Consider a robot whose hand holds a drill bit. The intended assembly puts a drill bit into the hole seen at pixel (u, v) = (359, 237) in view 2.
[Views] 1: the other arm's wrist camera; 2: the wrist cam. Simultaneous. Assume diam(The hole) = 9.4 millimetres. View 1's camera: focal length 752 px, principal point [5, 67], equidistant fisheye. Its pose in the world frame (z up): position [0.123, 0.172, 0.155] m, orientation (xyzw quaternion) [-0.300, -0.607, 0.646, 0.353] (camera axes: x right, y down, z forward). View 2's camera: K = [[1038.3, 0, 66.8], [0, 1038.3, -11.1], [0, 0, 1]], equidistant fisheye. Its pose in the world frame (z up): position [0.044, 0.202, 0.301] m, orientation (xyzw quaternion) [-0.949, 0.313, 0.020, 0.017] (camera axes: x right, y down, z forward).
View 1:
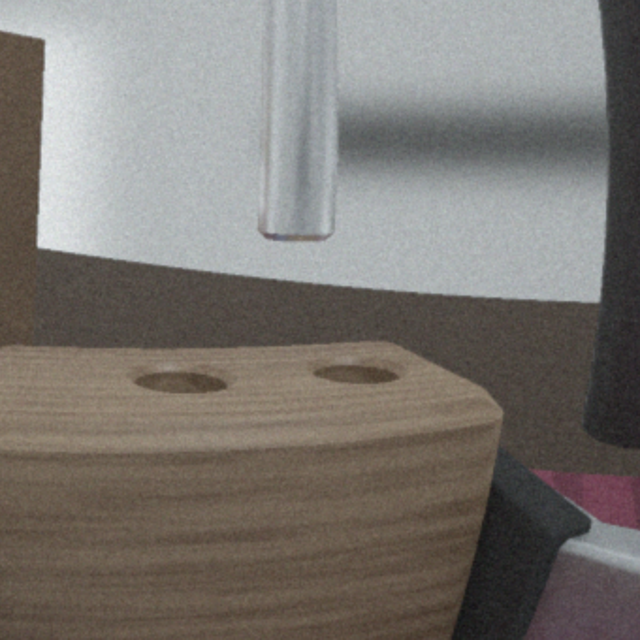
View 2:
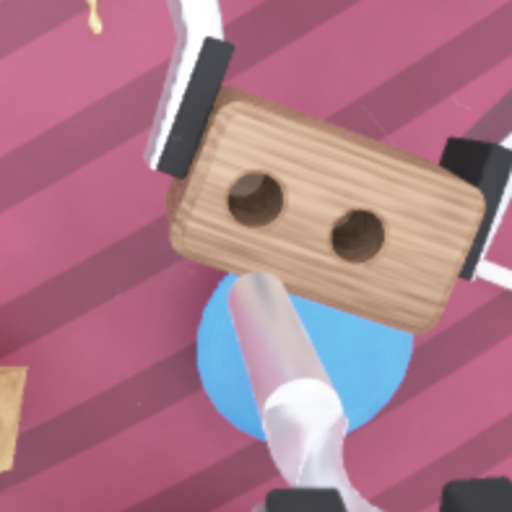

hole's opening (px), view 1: [181, 377]
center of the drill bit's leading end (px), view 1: [295, 238]
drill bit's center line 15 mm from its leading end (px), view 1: [299, 110]
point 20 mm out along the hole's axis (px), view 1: [193, 177]
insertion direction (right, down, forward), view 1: [-0.04, 0.99, -0.11]
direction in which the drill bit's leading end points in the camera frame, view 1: [-0.04, 0.99, -0.11]
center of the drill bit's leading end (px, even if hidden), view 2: [256, 297]
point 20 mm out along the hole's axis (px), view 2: [386, 269]
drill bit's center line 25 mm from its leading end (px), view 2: [277, 353]
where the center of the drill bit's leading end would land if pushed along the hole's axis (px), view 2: [247, 275]
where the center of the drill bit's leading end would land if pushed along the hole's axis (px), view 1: [287, 344]

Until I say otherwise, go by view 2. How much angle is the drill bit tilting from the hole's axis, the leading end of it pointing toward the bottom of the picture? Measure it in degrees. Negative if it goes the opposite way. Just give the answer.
0

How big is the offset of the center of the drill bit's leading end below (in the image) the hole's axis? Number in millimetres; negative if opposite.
6

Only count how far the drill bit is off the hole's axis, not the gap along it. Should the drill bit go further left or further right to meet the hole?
right

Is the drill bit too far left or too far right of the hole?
left

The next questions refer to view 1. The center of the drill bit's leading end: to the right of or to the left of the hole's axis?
right

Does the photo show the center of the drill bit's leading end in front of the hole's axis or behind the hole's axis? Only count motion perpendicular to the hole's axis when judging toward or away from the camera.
behind

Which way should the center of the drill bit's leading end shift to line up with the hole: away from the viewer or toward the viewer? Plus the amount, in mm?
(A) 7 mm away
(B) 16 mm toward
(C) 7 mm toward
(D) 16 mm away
B
